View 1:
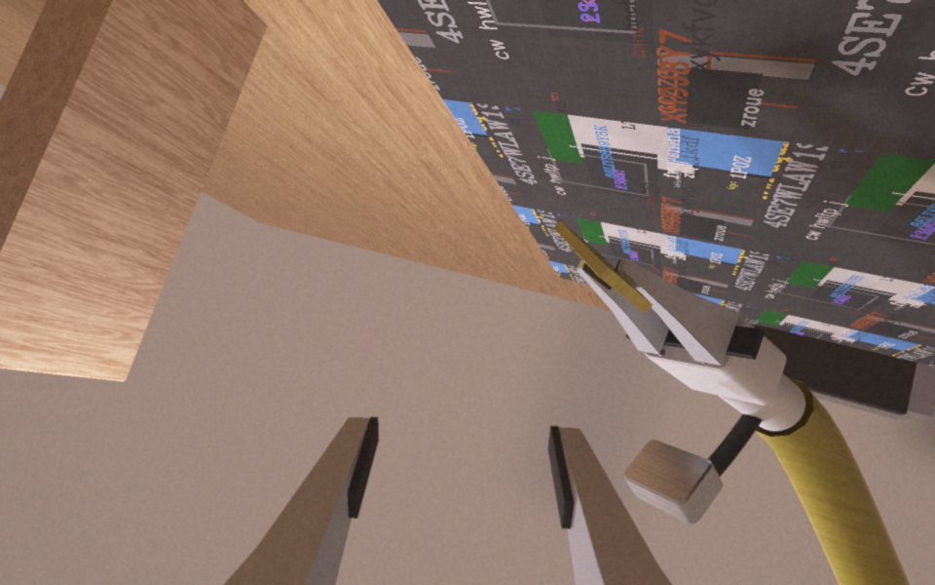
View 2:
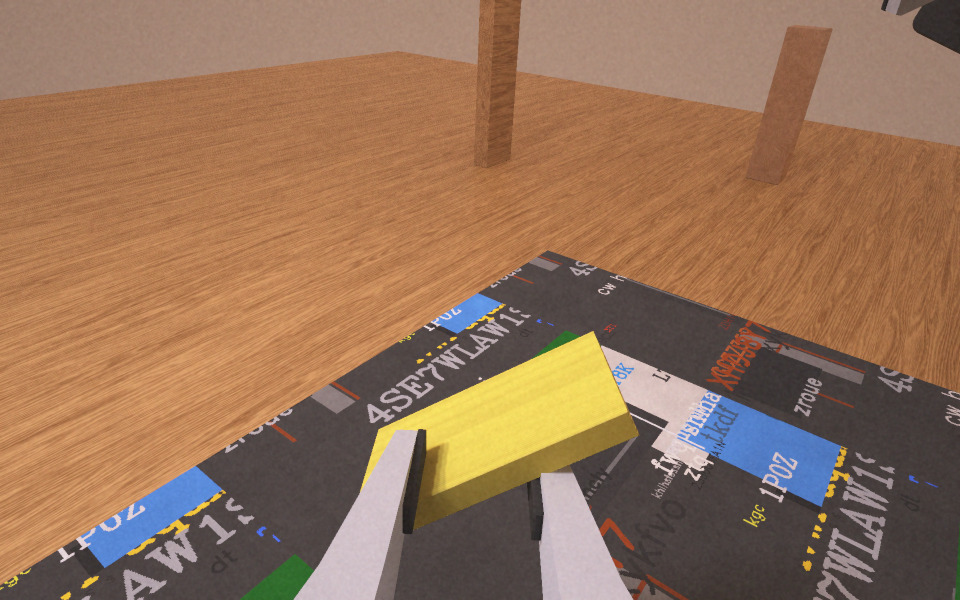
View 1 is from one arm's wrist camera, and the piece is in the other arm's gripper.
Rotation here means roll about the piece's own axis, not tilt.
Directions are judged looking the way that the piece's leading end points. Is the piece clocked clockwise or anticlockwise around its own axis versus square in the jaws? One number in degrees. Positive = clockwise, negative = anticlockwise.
-30
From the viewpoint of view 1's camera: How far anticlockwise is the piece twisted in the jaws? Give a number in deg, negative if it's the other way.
-30
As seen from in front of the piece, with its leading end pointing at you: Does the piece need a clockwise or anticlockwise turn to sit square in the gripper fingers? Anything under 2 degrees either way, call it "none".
anticlockwise
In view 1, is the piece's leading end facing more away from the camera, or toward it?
toward
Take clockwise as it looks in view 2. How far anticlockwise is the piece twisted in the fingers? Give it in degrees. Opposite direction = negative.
30
